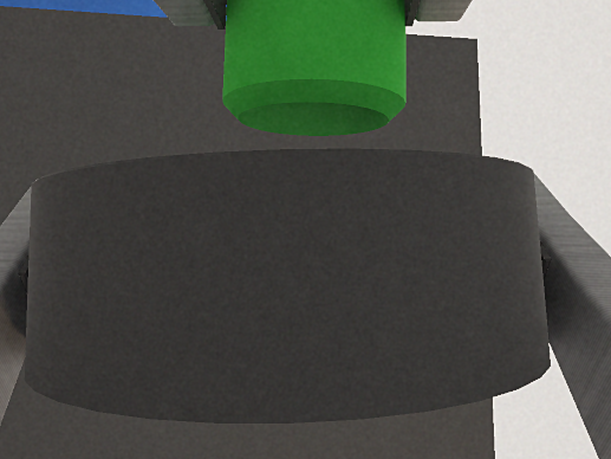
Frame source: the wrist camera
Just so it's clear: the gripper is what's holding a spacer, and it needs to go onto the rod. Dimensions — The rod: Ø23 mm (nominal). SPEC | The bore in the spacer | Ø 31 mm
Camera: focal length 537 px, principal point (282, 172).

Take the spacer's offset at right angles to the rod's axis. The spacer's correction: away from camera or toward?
Toward the camera.
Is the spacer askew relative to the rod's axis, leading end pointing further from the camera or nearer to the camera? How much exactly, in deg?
0°
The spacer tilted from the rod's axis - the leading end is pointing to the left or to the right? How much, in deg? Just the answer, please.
3° left
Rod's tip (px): (312, 121)
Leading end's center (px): (282, 189)
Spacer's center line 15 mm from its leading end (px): (285, 297)
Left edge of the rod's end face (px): (238, 119)
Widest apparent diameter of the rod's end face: 151 px
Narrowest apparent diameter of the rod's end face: 33 px
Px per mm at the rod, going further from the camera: 1.8
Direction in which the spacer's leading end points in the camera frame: [-0.03, -0.99, 0.13]
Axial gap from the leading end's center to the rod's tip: 7.9 mm
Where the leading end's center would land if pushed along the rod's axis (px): (284, 134)
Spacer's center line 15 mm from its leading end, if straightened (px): (279, 297)
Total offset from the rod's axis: 9.5 mm
